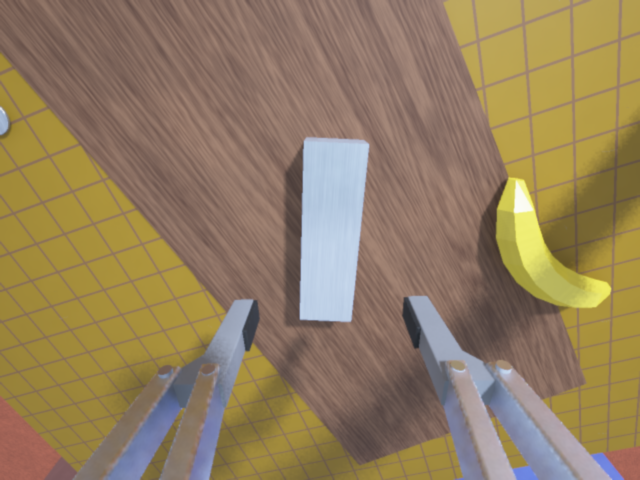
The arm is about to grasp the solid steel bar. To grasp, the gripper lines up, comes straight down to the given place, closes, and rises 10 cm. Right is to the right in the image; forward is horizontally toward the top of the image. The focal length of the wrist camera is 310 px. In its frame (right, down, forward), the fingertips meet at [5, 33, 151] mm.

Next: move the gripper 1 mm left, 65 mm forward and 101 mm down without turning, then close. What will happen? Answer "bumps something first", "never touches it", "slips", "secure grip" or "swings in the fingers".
swings in the fingers

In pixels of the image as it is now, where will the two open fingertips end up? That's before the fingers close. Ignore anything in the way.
[278, 147] and [378, 144]

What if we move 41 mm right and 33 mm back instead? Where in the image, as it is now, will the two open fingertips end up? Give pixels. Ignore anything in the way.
[341, 362] and [475, 360]

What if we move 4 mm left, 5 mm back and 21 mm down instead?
[259, 294] and [385, 291]

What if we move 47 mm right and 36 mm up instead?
[364, 367] and [552, 364]

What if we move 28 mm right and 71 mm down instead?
[318, 248] and [418, 246]

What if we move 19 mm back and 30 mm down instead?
[271, 305] and [387, 302]

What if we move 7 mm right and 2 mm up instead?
[273, 312] and [419, 309]

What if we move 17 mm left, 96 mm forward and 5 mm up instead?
[187, 91] and [386, 83]

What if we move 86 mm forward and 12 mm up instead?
[232, 122] and [437, 114]
